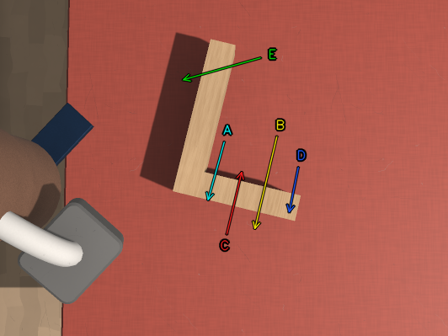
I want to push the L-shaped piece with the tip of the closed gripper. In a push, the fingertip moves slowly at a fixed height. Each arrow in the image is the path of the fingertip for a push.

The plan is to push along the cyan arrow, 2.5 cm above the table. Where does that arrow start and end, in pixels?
From (224, 141) to (208, 199)

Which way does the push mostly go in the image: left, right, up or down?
down

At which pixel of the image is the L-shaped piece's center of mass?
(221, 149)

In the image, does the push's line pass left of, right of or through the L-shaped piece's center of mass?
Through it

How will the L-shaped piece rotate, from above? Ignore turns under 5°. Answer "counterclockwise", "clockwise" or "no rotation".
no rotation
